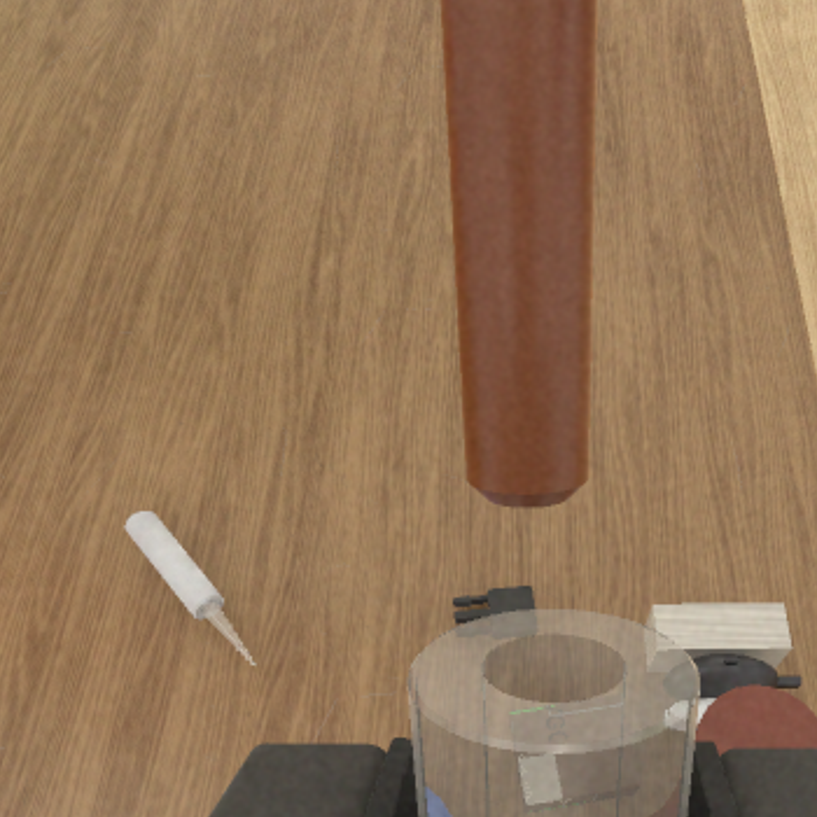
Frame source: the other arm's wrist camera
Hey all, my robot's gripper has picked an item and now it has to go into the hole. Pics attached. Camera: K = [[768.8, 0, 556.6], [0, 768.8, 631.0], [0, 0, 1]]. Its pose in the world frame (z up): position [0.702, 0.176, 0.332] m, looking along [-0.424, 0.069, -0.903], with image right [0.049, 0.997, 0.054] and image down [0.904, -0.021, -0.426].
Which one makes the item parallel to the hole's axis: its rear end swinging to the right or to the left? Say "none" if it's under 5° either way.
none

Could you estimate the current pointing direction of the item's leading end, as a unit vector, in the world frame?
[0.62, 0.01, -0.78]

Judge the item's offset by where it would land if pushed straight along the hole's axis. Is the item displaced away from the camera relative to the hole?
Yes

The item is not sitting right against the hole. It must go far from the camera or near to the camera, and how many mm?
Near to the camera, by 3 mm.

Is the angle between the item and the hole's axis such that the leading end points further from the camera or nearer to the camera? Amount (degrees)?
1° further

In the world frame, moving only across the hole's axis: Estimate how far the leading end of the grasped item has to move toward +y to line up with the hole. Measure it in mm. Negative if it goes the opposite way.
2

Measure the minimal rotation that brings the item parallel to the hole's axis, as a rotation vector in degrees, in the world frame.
[-1, -1, 0]

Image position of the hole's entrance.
[554, 665]

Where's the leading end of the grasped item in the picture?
[528, 495]

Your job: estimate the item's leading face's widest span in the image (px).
83

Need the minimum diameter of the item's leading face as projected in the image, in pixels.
24

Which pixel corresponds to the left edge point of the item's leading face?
[486, 495]

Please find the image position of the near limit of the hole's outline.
[555, 702]

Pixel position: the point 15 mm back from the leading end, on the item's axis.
[523, 257]

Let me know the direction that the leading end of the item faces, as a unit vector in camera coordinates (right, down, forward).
[0.00, 0.90, 0.44]

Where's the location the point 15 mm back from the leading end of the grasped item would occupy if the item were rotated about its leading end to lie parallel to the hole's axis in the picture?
[526, 257]

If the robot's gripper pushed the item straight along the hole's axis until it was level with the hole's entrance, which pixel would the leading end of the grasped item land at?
[528, 644]

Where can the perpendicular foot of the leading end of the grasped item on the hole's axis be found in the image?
[555, 509]

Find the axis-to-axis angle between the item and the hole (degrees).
1
